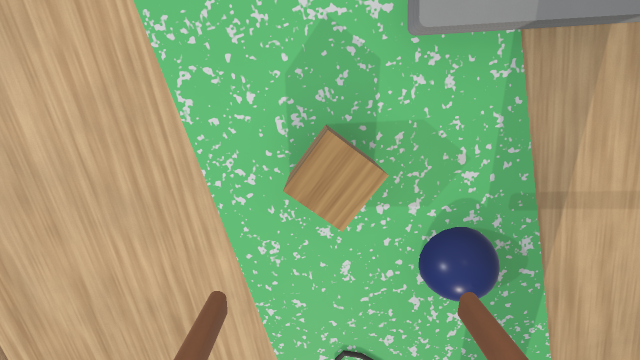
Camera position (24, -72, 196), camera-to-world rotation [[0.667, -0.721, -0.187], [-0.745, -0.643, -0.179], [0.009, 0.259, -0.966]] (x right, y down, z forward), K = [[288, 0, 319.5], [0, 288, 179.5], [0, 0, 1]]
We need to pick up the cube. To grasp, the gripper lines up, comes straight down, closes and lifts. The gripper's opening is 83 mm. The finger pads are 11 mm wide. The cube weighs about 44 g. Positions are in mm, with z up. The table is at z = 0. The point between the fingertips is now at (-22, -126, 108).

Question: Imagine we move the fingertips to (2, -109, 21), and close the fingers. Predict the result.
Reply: It's held firmly, and lifts cleanly.

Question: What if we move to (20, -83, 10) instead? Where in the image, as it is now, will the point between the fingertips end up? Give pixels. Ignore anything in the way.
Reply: (326, 118)

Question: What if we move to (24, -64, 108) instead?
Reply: (295, 82)
